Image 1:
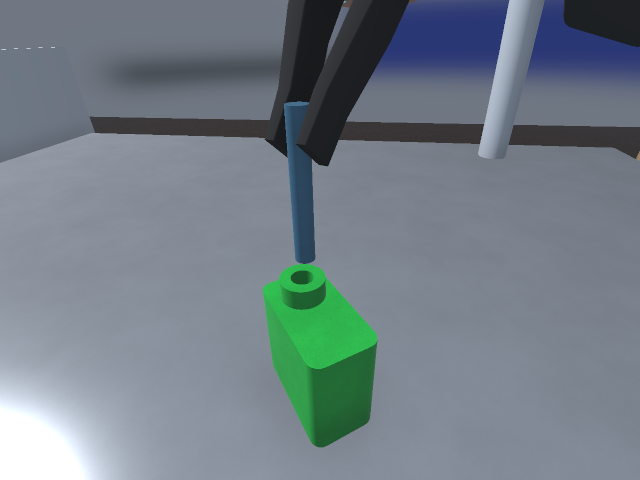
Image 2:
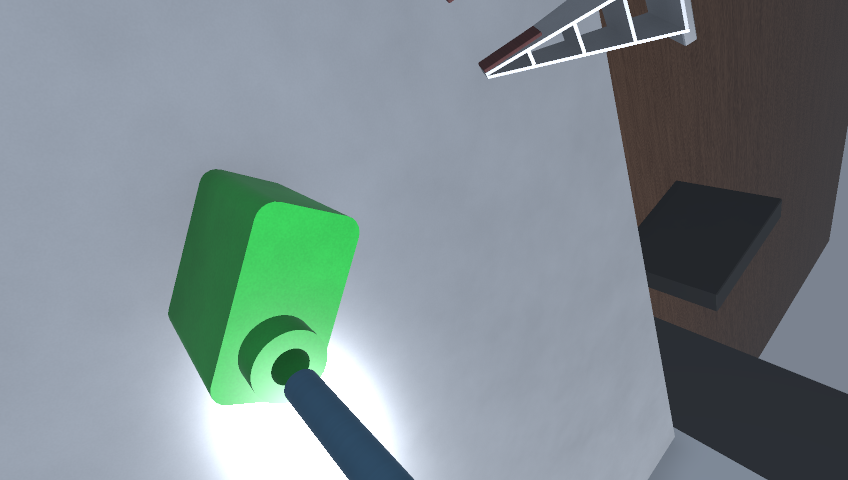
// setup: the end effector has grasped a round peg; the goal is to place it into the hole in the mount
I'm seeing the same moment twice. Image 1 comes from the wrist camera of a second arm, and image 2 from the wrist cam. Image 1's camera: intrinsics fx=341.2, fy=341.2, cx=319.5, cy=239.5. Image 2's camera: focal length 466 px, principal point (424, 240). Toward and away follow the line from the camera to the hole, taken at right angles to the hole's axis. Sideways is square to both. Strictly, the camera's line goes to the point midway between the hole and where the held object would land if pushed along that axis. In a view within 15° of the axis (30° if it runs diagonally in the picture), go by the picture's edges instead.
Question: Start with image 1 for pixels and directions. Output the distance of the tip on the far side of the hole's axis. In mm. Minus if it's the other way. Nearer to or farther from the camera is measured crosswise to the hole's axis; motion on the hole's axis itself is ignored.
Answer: 0.4
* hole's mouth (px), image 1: (302, 277)
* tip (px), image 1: (305, 258)
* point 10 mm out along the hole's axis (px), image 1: (301, 262)
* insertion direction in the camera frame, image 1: [0.02, 0.86, 0.51]
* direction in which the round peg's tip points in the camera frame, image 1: [0.02, 0.86, 0.51]
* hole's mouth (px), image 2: (290, 367)
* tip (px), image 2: (301, 385)
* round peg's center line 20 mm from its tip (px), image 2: (333, 423)
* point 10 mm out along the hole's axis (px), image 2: (304, 382)
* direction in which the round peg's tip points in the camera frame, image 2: [-0.62, -0.27, 0.74]
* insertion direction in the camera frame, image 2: [-0.62, -0.27, 0.74]
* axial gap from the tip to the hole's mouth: 12.5 mm
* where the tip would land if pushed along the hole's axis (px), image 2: (285, 365)
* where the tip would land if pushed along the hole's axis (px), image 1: (306, 276)
